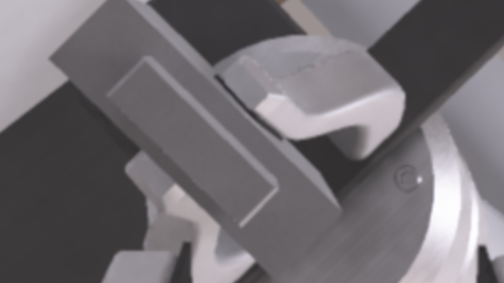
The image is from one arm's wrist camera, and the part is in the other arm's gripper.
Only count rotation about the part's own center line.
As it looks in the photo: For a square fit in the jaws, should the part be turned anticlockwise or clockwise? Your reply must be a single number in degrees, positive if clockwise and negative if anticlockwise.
+2.0
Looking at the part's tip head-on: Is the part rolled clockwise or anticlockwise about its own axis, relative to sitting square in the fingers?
anticlockwise
